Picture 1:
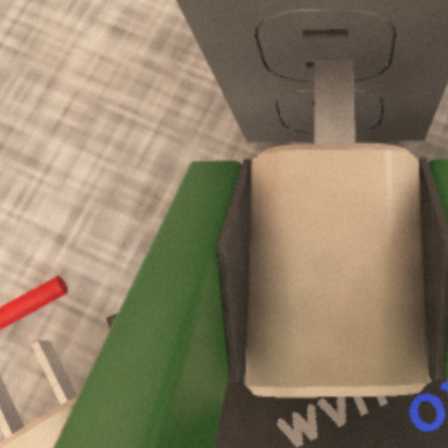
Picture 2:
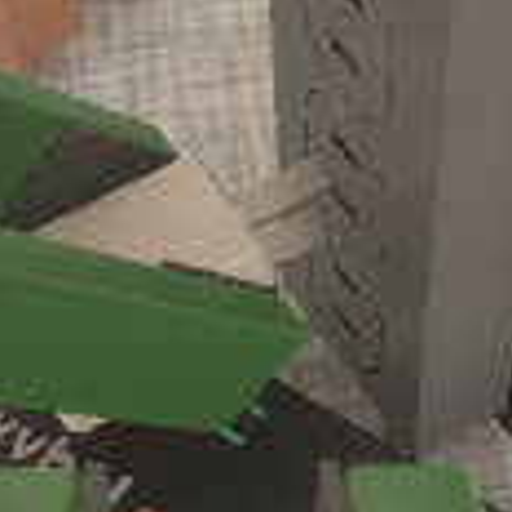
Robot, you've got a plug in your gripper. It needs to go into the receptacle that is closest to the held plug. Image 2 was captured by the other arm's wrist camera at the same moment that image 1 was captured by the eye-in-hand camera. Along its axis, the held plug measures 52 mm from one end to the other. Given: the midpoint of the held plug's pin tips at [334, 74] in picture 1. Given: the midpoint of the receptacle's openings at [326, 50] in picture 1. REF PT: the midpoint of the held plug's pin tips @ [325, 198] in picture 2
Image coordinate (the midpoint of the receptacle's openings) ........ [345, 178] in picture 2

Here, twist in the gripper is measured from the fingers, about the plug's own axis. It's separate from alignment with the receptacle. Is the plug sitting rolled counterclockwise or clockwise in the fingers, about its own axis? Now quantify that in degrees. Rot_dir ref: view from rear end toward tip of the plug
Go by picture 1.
0.7 degrees counterclockwise
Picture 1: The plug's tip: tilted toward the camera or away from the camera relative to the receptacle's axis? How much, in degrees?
0.0 degrees
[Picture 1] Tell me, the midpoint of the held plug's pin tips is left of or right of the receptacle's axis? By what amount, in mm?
1.4 mm right
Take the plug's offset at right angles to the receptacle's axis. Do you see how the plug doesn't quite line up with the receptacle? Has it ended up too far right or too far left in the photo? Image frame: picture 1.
It's ended up too far right.
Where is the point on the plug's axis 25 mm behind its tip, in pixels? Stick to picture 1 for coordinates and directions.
[336, 215]
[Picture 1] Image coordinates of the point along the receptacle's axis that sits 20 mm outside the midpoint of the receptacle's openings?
[326, 159]
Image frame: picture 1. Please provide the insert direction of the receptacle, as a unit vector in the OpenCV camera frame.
[-0.01, -0.96, 0.28]
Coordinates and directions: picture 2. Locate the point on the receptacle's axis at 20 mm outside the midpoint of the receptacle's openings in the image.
[234, 234]
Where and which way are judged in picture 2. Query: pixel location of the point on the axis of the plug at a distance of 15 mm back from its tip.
[242, 240]
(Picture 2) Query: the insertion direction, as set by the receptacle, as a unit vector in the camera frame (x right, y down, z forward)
[0.86, -0.46, 0.21]
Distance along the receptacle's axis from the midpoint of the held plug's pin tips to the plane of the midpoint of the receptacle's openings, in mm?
4.5 mm
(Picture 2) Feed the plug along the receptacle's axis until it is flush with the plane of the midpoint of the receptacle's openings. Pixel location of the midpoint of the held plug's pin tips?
[349, 185]
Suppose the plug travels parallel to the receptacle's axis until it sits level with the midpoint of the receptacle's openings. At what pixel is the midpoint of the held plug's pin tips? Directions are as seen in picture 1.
[334, 50]
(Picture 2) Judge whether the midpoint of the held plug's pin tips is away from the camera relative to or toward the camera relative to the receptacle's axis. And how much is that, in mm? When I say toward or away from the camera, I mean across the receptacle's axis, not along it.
0.6 mm toward
